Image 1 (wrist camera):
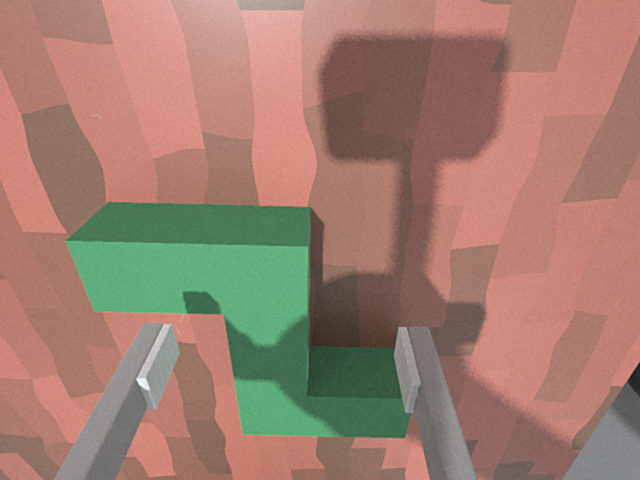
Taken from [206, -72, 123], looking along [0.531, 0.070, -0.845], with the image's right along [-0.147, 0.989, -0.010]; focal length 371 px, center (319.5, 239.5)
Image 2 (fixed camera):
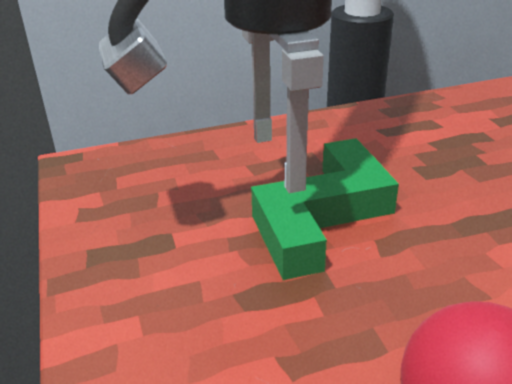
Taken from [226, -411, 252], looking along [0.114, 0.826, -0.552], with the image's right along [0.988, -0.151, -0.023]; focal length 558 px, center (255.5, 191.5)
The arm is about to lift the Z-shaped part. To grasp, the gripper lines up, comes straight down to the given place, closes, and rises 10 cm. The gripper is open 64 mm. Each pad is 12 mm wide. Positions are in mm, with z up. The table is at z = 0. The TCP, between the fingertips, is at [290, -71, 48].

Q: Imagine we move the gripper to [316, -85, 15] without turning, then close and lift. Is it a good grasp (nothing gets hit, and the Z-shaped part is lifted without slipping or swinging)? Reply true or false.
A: true
